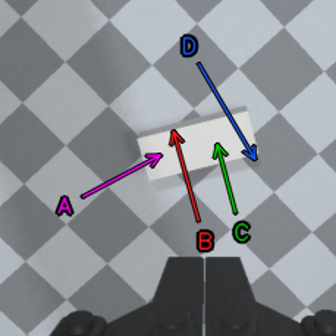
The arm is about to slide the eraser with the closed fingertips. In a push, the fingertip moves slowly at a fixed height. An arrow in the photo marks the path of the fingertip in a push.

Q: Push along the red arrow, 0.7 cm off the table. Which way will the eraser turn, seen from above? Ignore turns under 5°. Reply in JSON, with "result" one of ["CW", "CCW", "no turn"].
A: {"result": "CW"}

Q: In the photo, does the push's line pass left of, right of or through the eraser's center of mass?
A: Left of it

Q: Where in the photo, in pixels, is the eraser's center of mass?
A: (198, 142)

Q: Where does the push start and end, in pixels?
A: From (198, 220) to (173, 131)
